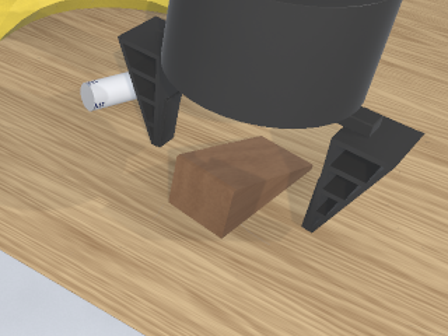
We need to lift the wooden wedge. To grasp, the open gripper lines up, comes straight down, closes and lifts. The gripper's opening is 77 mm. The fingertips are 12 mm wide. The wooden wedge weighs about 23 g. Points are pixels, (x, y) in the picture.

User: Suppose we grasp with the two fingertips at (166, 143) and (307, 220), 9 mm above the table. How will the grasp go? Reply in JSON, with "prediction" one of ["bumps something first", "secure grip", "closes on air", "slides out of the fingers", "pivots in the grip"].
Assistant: {"prediction": "secure grip"}
